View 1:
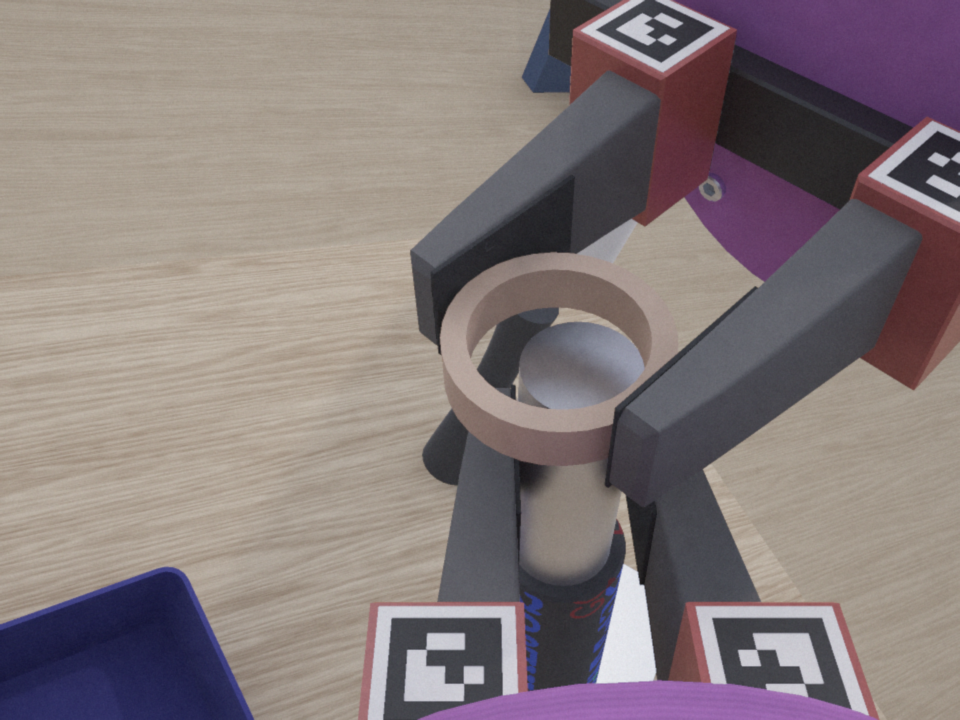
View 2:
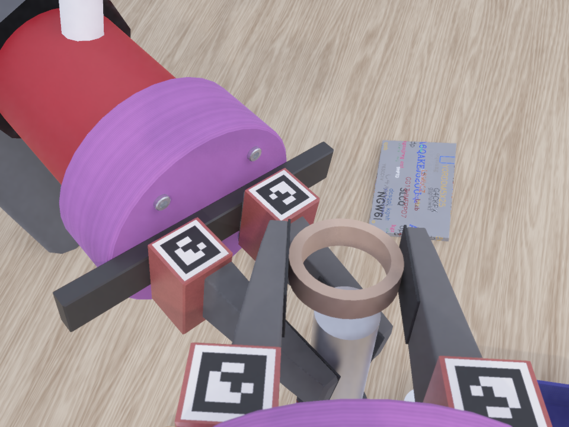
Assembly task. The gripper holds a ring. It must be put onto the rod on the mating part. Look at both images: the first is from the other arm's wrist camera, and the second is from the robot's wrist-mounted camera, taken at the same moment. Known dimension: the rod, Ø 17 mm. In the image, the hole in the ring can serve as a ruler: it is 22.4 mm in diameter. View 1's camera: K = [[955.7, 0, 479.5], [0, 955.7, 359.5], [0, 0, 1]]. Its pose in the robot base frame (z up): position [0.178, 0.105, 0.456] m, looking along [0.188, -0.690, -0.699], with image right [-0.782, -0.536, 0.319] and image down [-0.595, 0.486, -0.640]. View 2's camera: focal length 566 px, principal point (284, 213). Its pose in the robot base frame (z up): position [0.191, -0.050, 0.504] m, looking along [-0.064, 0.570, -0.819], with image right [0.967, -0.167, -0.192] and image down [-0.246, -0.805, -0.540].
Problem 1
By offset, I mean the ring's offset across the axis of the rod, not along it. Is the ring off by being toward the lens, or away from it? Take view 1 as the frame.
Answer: Toward the lens, 6 mm.

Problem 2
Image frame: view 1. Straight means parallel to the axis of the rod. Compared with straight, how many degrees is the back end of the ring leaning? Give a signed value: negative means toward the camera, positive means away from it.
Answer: -2°

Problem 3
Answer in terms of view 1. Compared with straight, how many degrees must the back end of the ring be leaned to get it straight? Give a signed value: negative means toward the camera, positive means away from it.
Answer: +2°

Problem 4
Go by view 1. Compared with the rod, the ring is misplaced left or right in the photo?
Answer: Left

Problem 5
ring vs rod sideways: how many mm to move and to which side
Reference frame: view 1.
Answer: 3 mm, right

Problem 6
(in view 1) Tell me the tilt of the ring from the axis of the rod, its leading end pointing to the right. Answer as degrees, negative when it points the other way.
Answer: 1

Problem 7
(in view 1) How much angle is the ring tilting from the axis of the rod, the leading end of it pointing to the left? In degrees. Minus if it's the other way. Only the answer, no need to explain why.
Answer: -1
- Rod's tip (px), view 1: (582, 367)
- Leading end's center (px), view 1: (556, 372)
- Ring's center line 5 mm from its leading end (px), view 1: (557, 346)
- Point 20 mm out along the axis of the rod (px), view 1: (595, 258)
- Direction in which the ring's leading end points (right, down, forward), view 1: [0.03, 0.64, 0.77]
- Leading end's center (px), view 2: (343, 275)
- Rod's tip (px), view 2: (347, 312)
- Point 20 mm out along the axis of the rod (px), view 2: (355, 258)
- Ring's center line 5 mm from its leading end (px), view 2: (345, 262)
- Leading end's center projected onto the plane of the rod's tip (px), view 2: (341, 290)
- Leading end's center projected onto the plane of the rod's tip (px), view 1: (553, 401)

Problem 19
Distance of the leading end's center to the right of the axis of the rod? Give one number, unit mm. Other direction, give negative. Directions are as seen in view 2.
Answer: -2

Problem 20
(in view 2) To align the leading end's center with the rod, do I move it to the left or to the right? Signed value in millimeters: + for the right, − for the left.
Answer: 2
